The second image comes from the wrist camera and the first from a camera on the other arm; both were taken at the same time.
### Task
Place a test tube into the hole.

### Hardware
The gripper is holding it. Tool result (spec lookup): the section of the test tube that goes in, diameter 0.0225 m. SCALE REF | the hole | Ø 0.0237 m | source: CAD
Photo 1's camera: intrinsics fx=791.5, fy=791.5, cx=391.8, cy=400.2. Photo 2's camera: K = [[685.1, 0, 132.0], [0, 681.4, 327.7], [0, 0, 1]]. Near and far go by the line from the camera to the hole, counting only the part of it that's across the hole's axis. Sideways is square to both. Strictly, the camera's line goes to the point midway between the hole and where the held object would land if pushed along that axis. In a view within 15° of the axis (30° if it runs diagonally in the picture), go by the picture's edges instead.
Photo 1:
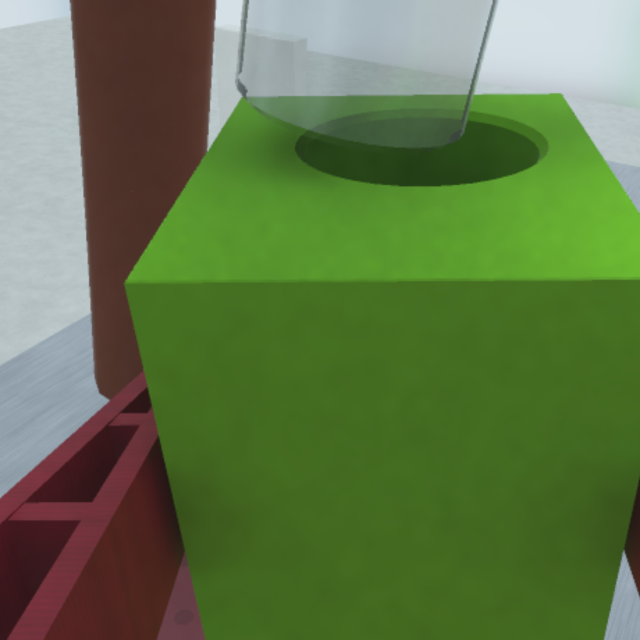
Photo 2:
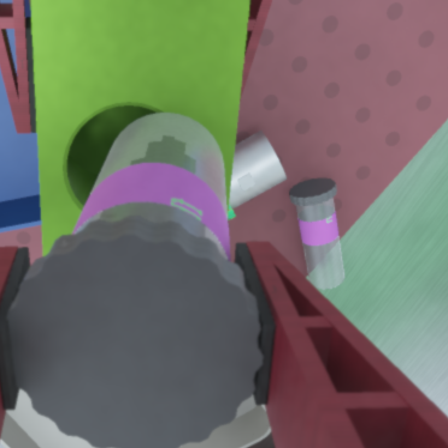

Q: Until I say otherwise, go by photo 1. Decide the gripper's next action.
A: Swing the test tube's tail end 12.8 degrees left, pivoting on its leading end. Shift the test tube 7.0 mm right. Then guide it straight in.
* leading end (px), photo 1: (350,112)
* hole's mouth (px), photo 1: (421,142)
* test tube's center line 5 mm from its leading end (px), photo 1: (360,59)
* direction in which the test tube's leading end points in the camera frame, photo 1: [-0.21, 0.79, 0.58]
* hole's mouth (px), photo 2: (127,168)
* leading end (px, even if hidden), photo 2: (165,170)
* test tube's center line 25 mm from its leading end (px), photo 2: (156,216)
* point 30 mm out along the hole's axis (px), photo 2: (150,228)
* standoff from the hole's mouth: 3.0 mm
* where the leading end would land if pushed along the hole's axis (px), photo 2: (162,165)
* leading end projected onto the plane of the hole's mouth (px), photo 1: (351,144)
